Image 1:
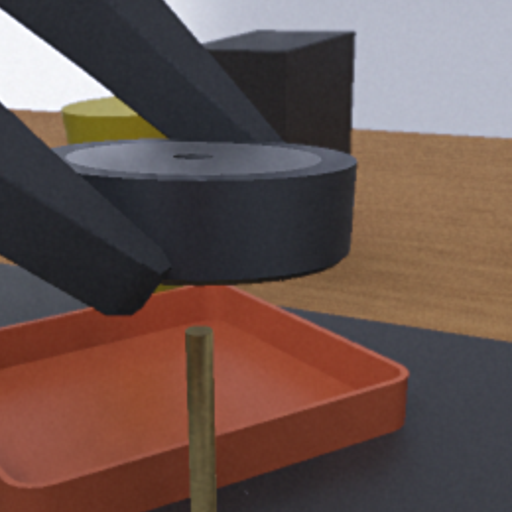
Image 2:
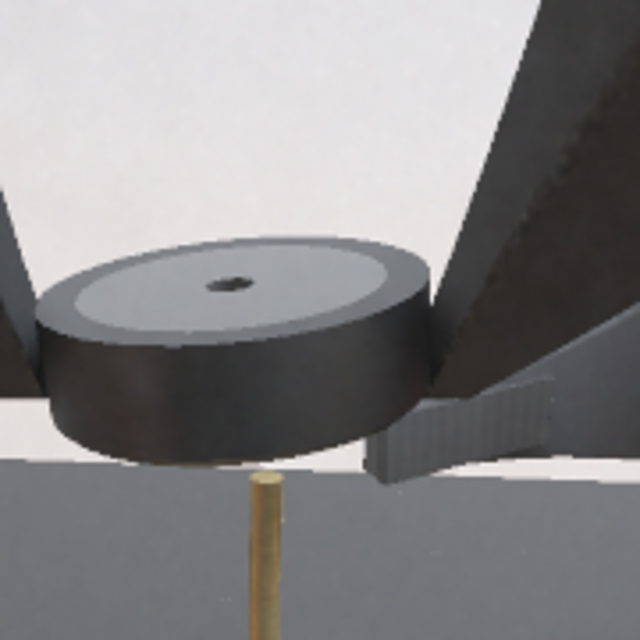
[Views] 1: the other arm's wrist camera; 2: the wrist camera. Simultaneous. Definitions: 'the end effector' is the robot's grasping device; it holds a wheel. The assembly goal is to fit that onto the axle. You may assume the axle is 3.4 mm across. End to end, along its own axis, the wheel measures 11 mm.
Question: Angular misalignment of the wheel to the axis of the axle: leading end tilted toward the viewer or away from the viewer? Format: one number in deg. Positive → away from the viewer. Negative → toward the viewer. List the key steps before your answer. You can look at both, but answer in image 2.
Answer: If it were straight, the wheel would be seen about 71° from end-on
It's seen about 72° from end-on
Its upper end leans 72 - 71 = 1° away from the viewer, so its leading end points toward the viewer
Final answer: -1
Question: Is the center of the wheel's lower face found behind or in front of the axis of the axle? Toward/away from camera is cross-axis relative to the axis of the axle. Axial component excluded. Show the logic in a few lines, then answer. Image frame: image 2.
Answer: Image 2: leading end at [239, 398], axle at [266, 477]
Image 1: leading end at [191, 249], axle at [199, 330]
Let g be the gap along the axis, d the offset away from image 2's camera, and s the offset to the right in image 2
s ≈ -2.9 mm
In image 2 it looks 7.5 mm out along the axis: 0.93 g + 0.37 d = 7.5
In image 1 it looks -0.6 mm across the axis (right is positive): 0.9 d - 0.44 s = -0.6
Solving: g = 8.9 mm, d = -2.1 mm
Final answer: In front
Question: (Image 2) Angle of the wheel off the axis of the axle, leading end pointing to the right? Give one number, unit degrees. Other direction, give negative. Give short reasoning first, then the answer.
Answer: Leading end at [239, 398]
10 mm back along its center line: [230, 294]
If it were straight, that would be at [240, 294]
The difference has a component of 9.5 px to the left
At about 10.47 px/mm, that's 9.5 / 10.47 = 0.9 mm
Its upper end leans asin(0.9 / 10) = 5° that way, so its leading end points to the right
Final answer: 5
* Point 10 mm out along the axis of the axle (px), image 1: [196, 250]
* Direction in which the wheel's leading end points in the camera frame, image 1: [-0.01, 0.92, 0.39]
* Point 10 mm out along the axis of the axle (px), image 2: [269, 382]
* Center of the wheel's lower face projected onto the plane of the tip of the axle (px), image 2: [238, 484]
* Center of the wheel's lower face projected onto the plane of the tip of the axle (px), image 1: [193, 320]
